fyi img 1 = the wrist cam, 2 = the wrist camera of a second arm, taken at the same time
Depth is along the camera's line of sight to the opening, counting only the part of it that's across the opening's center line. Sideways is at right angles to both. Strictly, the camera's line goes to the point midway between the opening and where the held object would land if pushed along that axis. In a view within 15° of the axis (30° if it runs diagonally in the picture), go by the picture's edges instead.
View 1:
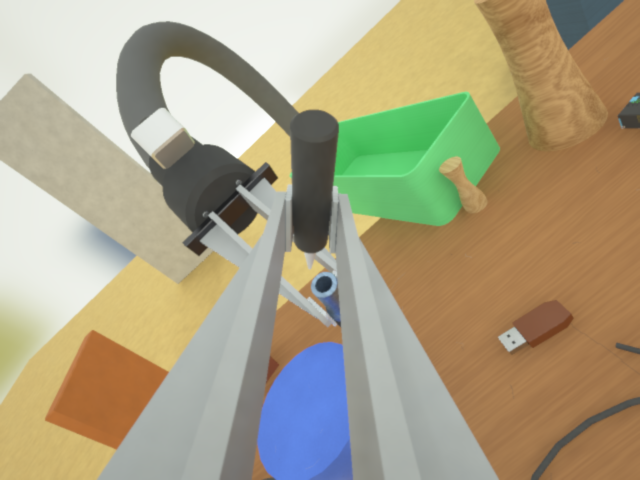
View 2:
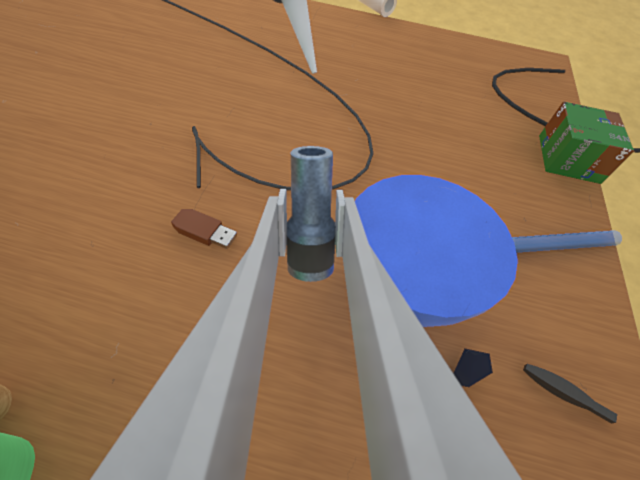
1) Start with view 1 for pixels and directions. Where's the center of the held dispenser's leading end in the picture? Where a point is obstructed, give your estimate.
[309, 267]
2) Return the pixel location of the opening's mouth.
[323, 284]
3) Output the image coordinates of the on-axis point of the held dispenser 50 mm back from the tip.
[312, 200]
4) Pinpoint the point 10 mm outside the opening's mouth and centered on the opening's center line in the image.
[317, 276]
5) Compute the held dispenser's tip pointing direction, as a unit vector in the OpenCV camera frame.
[-0.04, 0.56, 0.82]
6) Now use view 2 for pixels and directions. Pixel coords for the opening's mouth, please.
[311, 151]
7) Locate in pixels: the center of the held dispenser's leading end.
[314, 72]
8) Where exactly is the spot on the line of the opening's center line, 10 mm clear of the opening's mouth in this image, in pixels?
[312, 122]
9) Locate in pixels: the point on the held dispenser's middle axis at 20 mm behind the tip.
[296, 7]
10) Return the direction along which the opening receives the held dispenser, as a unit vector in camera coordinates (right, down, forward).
[-0.02, 0.87, 0.49]
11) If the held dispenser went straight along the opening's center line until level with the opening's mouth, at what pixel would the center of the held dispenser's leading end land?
[313, 148]
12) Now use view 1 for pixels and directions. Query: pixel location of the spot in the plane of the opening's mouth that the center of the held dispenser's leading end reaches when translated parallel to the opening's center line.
[327, 289]
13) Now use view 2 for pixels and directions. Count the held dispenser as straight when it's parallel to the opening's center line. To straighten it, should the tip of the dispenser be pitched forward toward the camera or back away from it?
The tip should be pitched back away from the camera.
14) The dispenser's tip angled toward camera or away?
toward
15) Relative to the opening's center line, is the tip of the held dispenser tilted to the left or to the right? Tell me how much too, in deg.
Right, 17°
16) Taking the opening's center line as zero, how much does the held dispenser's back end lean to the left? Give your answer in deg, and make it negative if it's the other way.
17
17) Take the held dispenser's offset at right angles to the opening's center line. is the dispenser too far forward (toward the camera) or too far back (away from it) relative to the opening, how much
too far back, 3.9 mm
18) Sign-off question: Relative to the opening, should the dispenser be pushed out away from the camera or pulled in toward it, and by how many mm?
In toward the camera, 3.9 mm
